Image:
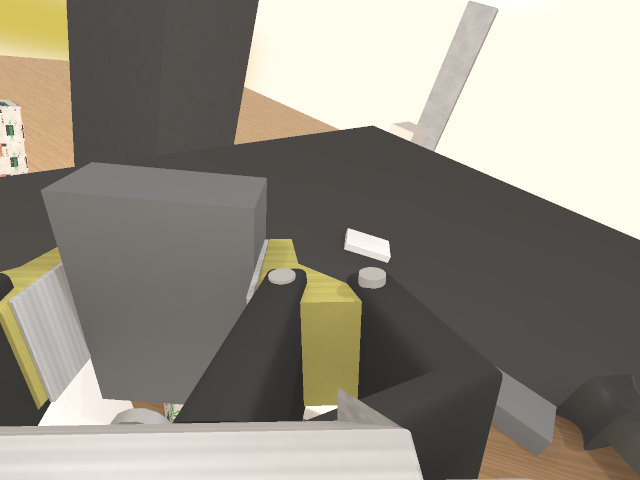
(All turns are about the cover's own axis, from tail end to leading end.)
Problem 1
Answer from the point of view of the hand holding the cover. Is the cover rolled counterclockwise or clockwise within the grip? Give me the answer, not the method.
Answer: Clockwise
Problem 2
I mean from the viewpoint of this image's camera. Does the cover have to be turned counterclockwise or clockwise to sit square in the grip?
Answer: Counterclockwise
